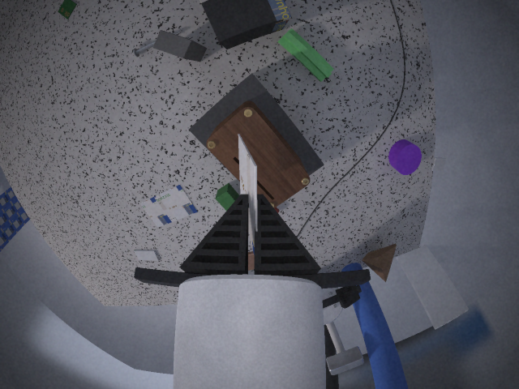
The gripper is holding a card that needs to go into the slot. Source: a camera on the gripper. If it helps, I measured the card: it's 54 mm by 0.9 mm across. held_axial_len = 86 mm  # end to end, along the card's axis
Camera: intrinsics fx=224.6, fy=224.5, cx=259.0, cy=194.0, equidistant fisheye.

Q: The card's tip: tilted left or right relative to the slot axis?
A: Left
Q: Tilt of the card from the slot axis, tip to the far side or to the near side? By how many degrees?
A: 6.2° to the far side
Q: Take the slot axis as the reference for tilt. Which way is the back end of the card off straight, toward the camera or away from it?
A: Toward the camera, by 6.2°.
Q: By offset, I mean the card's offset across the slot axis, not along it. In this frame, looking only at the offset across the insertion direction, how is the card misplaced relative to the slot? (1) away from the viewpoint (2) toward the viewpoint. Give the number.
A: 2
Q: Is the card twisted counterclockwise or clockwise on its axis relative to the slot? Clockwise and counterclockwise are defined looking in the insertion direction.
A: Clockwise
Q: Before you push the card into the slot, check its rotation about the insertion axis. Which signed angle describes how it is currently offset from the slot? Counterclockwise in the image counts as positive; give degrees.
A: -39.7°
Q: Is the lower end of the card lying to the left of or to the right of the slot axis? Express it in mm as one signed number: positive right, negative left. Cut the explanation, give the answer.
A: -13.3
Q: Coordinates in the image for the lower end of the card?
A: (239, 166)
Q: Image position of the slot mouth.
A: (254, 179)
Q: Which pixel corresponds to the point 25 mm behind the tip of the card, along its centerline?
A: (242, 177)
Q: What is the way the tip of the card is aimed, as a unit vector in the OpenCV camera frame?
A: [-0.17, -0.41, 0.89]
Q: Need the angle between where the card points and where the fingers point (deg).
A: 32.5
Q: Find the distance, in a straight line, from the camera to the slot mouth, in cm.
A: 20.4 cm
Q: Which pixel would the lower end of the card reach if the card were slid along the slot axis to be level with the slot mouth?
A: (240, 159)
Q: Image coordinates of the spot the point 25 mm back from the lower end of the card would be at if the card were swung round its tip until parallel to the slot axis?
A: (238, 180)
